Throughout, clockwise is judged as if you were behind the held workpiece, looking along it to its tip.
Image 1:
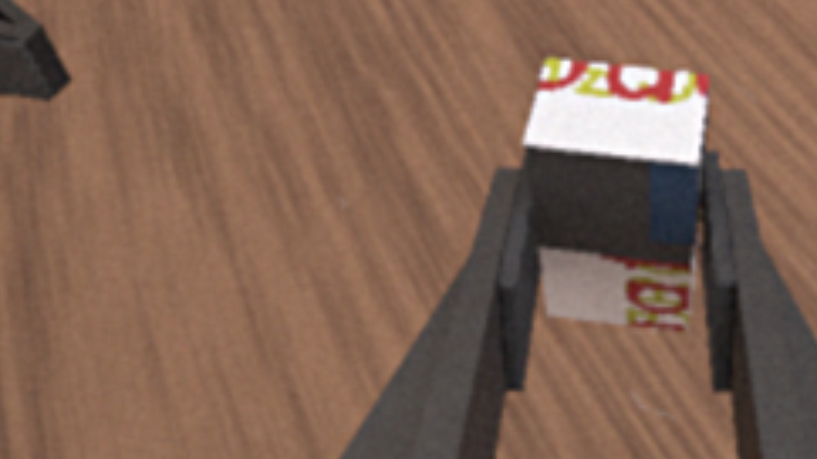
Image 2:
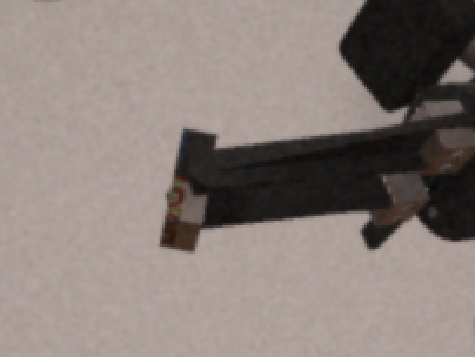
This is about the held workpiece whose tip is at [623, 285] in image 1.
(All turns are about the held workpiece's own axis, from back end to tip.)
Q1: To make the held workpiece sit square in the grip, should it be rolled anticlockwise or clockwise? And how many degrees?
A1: Anticlockwise, 8°
